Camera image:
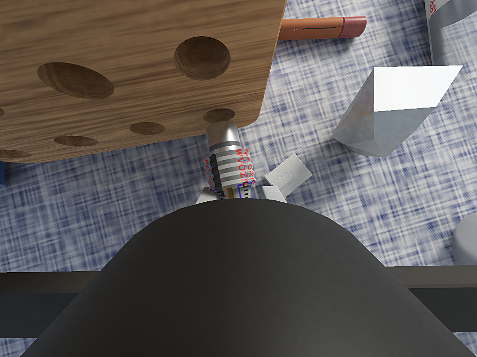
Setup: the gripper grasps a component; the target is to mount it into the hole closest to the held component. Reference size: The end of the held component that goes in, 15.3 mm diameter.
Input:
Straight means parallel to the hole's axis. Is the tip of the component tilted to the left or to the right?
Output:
The tip is tilted to the left.
